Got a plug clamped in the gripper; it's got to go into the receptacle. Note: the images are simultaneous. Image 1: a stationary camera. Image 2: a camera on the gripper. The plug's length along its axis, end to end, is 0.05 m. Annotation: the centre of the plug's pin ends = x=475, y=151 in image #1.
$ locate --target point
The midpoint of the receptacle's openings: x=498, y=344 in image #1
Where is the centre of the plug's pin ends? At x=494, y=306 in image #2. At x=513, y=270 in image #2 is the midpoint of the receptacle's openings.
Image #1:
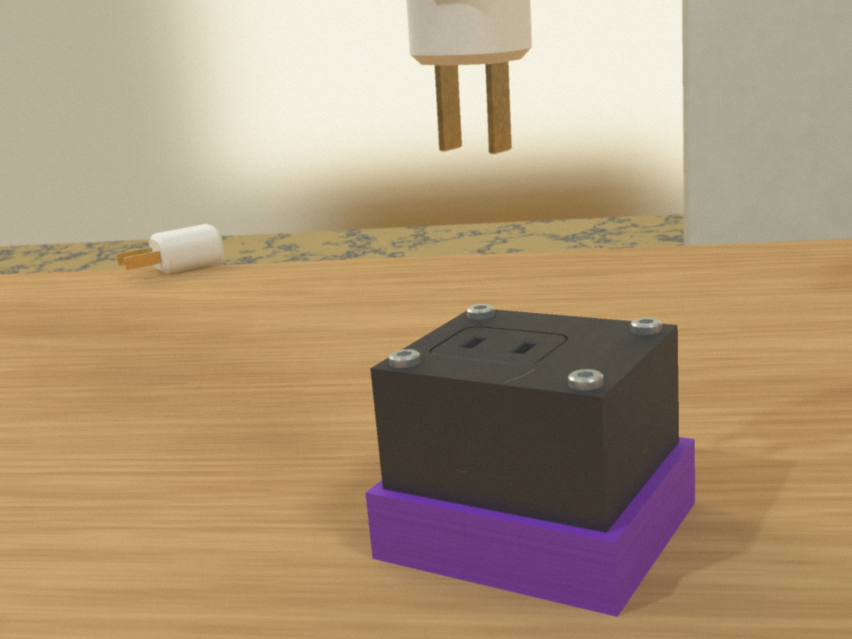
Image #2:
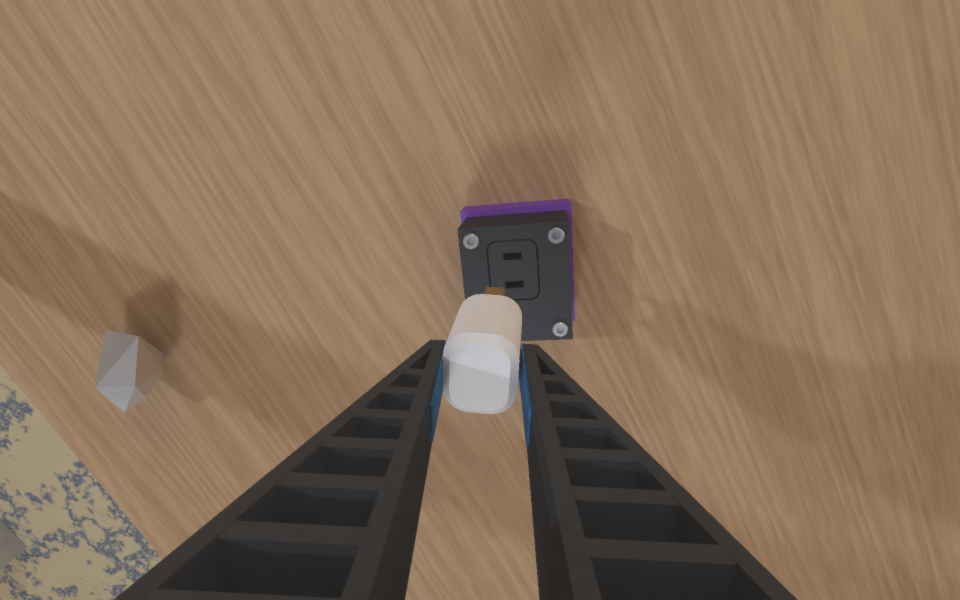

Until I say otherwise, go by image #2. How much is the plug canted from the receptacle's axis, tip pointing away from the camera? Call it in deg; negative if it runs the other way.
-1
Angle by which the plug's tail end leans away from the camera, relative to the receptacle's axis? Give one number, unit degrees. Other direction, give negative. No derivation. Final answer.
1
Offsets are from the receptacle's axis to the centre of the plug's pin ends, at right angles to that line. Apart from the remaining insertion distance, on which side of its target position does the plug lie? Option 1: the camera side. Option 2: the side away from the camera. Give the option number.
2
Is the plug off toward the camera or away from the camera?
away from the camera
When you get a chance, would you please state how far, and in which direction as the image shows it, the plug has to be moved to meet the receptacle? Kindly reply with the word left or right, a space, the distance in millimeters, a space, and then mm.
right 4.4 mm
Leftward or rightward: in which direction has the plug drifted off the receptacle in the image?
Leftward
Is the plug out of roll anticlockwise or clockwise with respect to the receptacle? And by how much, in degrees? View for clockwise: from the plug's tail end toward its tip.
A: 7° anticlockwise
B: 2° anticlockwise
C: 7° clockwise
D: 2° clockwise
C
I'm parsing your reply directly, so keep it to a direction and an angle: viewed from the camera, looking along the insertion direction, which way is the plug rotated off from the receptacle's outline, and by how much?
clockwise 7°
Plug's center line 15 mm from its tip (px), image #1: x=471, y=77
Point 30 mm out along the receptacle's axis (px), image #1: x=490, y=213
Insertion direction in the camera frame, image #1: [0.08, 0.95, 0.29]
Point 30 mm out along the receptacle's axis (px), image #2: x=509, y=293
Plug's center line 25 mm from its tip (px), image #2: x=488, y=336
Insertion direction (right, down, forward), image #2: [0.11, -0.33, 0.94]
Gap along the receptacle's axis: 44.1 mm
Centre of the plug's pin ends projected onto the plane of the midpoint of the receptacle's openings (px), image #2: x=503, y=271
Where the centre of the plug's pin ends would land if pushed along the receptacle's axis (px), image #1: x=488, y=350
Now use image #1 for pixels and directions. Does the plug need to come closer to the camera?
No.
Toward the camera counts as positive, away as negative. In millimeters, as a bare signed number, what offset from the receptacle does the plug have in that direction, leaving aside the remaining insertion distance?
3.9
